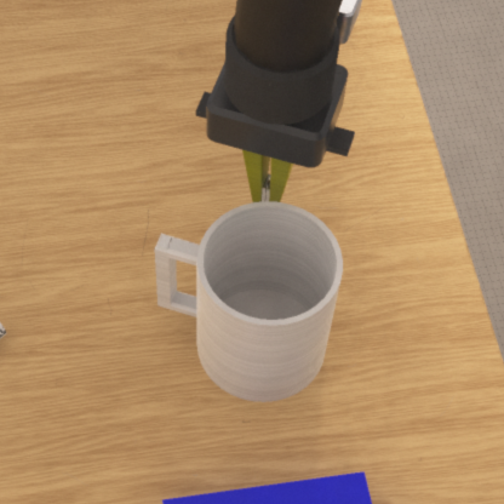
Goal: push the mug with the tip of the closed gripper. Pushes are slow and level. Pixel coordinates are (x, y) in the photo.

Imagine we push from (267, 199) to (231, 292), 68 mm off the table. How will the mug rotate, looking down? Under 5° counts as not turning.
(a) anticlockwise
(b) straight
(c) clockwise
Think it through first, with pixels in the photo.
In the photo, it goes mostly down.
The center of mass is at (255, 307). Projected to the push's height, it's at (257, 288).
The push's line passes left of the center of mass.
Pushing down, left of the center of mass, turns it counterclockwise.
Answer: a
